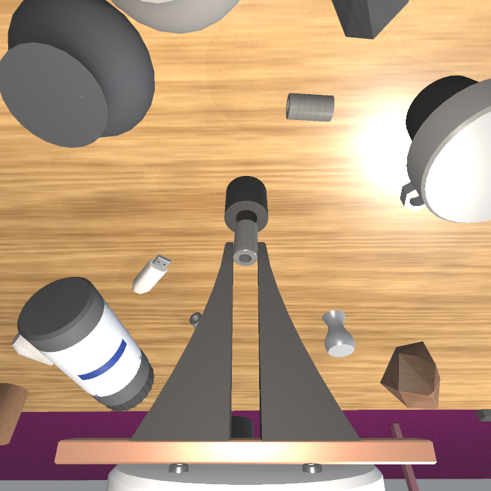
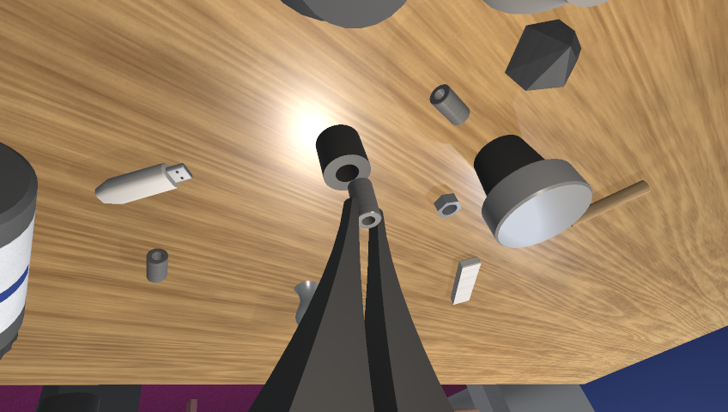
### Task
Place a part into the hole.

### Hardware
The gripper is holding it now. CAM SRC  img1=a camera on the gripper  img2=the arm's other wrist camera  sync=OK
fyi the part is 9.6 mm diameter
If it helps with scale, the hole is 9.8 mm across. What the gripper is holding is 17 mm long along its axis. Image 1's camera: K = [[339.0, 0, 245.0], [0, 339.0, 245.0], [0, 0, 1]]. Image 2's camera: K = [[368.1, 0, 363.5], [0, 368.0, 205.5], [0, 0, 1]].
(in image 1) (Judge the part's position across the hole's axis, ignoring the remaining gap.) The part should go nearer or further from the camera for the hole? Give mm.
Further, 4 mm.
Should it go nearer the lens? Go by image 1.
No
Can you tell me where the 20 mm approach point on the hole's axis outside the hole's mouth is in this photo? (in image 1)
[246, 249]
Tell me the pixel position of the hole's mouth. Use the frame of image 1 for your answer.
[246, 218]
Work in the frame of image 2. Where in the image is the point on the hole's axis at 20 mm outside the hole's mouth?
[358, 209]
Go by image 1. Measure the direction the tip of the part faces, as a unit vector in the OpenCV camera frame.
[0.03, -0.72, 0.69]
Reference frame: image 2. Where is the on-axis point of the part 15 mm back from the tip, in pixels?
[367, 216]
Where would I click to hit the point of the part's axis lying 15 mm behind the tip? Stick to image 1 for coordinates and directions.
[245, 254]
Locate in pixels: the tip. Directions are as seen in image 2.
[359, 186]
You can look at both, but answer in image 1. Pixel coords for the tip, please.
[246, 228]
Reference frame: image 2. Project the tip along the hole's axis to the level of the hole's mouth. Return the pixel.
[353, 167]
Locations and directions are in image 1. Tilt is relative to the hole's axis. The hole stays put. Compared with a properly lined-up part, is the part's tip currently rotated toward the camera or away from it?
The tip is rotated 2° toward the camera.
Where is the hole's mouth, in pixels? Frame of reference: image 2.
[347, 173]
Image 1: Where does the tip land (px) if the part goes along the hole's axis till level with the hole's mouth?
[246, 211]
